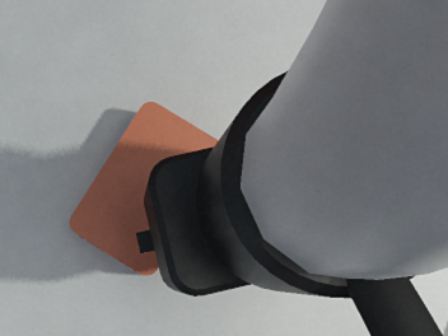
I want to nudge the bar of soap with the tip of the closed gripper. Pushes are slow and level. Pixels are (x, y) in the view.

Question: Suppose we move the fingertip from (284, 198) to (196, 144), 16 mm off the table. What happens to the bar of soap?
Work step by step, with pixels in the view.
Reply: In the view, it goes mostly left.
The center of mass is at (147, 190).
The push's line passes above the center of mass.
Pushing left, above the center of mass, turns it counterclockwise.
Answer: It slides, and turns counterclockwise by about 30° (seen from above).
